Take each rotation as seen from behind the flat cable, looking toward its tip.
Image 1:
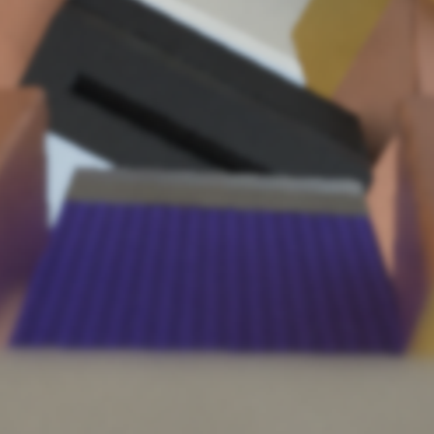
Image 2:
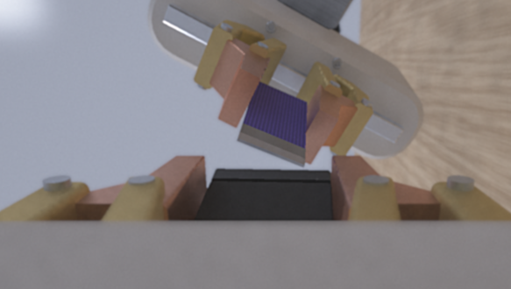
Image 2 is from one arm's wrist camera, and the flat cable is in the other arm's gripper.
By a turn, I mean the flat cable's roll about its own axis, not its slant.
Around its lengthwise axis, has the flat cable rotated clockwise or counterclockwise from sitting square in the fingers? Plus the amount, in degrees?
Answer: Clockwise, 3°
